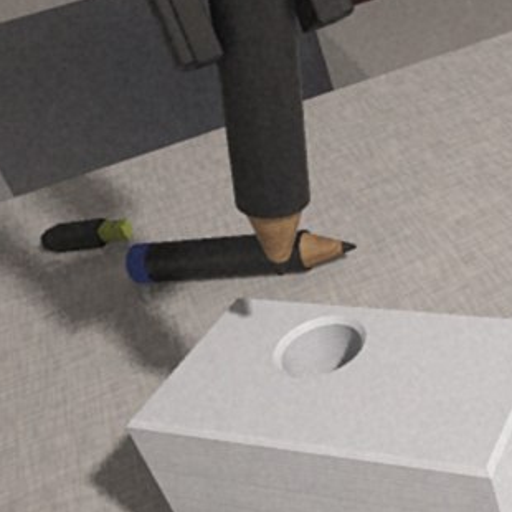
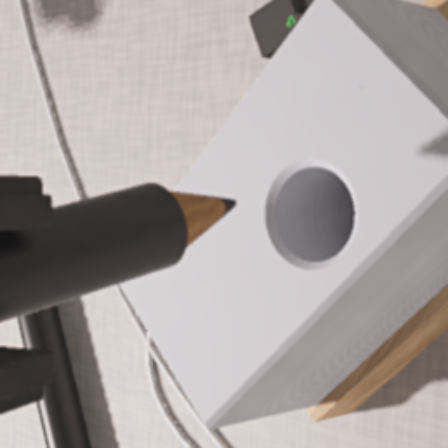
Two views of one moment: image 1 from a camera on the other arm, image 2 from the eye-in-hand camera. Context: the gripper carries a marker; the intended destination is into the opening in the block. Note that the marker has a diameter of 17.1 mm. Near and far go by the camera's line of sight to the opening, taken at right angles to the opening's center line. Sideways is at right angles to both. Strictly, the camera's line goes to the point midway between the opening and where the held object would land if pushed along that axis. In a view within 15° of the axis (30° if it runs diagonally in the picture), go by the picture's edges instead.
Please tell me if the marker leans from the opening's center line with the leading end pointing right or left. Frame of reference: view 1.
Left
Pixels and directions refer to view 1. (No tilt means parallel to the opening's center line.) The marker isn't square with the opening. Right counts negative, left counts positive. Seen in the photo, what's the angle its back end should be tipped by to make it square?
12°
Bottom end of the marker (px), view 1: (281, 274)
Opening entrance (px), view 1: (319, 345)
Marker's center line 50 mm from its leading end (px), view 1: (260, 83)
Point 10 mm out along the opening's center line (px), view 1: (308, 315)
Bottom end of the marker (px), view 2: (234, 202)
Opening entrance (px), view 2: (308, 214)
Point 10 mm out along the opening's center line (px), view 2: (280, 215)
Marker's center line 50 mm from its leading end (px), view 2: (33, 261)
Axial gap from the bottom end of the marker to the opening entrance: 24.6 mm
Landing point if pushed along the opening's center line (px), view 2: (308, 202)
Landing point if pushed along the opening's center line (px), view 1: (310, 350)
